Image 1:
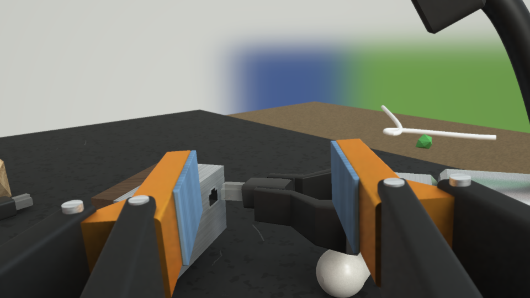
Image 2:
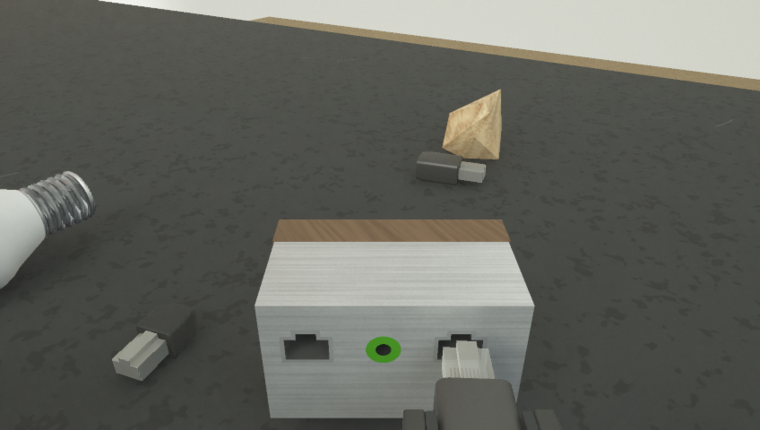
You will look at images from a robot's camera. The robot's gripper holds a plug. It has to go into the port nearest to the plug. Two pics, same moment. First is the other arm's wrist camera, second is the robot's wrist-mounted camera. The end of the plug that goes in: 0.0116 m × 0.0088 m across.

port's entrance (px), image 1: [213, 197]
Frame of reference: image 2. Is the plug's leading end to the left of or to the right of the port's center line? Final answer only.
right
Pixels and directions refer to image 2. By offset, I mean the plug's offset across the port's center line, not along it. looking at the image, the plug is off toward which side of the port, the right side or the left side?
the right side
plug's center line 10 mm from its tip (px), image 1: [239, 192]
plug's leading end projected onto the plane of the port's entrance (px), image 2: [460, 336]
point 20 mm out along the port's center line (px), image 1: [243, 200]
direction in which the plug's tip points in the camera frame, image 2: [0.05, -0.44, 0.90]
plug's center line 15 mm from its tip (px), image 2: [471, 400]
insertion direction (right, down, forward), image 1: [-0.95, -0.05, 0.30]
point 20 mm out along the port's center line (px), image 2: [471, 407]
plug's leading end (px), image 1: [224, 191]
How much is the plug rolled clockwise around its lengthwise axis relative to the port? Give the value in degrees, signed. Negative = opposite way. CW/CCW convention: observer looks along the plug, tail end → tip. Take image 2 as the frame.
0
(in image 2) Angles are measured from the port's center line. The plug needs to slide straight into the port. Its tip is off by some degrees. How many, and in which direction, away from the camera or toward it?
4 degrees, away from the camera.
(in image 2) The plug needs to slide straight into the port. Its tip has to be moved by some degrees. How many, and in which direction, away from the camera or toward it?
4 degrees, toward the camera.
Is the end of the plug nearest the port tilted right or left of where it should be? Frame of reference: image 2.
right
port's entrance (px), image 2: [459, 349]
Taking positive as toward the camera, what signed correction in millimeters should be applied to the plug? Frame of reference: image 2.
-5 mm
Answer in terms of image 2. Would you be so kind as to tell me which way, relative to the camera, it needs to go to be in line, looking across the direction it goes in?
Away from the camera
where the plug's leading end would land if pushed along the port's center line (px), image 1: [212, 190]
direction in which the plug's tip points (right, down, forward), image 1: [-0.94, -0.01, 0.35]
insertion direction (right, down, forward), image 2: [0.00, -0.49, 0.87]
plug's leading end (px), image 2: [464, 357]
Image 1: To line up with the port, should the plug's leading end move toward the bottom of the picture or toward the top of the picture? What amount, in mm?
4 mm down
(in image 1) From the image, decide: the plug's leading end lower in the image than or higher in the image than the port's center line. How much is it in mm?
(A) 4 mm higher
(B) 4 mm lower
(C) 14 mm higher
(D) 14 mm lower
A
